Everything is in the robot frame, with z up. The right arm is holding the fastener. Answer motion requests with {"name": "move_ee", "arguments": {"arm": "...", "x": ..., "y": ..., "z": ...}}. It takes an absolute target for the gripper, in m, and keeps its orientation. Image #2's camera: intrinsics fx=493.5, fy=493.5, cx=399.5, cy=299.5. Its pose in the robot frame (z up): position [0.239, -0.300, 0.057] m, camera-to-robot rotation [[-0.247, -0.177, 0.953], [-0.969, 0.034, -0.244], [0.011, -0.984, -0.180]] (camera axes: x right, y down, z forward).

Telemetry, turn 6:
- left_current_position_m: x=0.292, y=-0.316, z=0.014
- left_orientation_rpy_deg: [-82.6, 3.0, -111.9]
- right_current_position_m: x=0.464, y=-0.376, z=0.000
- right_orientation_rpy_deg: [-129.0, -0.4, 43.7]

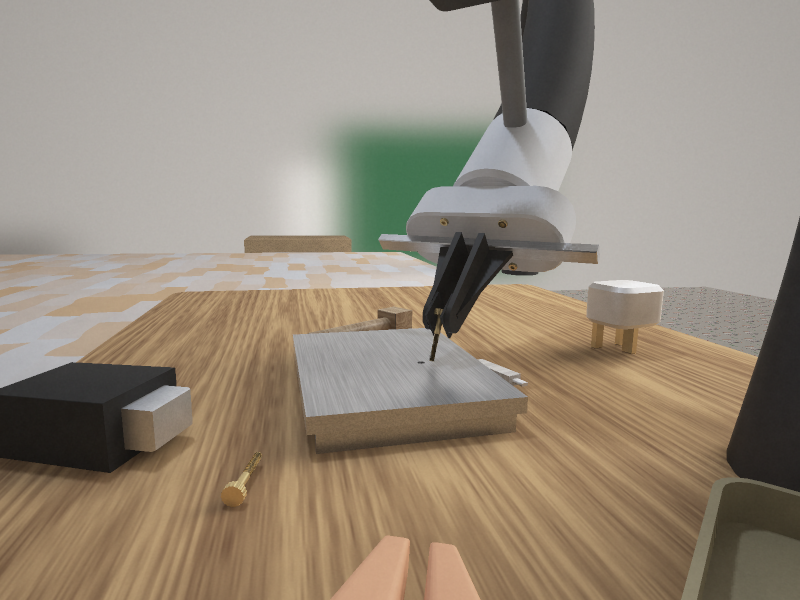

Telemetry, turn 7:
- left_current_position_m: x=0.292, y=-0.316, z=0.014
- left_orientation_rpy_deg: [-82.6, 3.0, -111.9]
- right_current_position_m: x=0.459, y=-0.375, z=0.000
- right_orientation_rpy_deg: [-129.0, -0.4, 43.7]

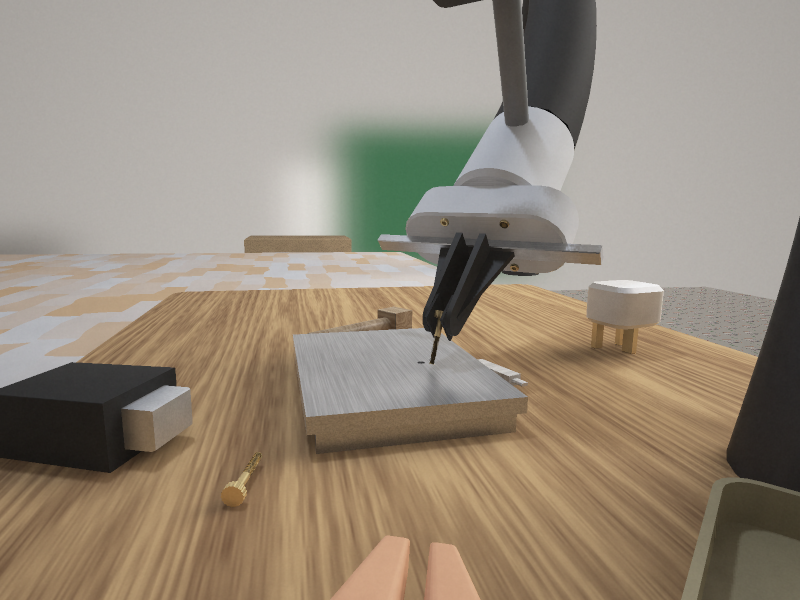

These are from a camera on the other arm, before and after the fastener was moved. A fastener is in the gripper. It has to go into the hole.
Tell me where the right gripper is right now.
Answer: x=0.459, y=-0.375, z=0.000
